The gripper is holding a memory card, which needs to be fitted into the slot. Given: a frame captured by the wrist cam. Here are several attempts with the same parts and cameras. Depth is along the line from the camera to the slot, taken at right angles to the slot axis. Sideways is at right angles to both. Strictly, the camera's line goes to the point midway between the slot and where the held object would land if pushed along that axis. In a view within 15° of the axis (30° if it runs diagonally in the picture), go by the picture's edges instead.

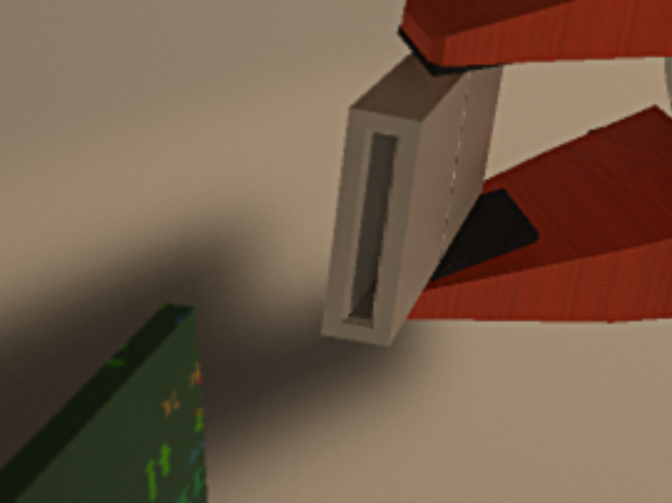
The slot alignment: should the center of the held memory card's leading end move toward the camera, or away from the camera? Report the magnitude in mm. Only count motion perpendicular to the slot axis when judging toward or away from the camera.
Away, 3.1 mm
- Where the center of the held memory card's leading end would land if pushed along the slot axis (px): (373, 206)

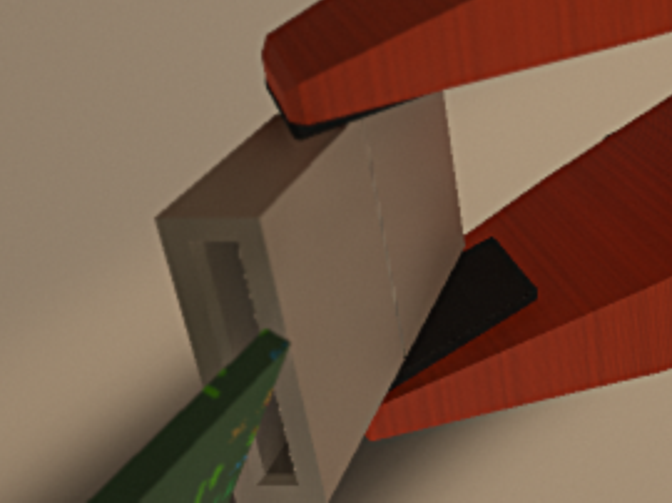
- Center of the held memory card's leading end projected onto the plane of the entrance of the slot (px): (282, 378)
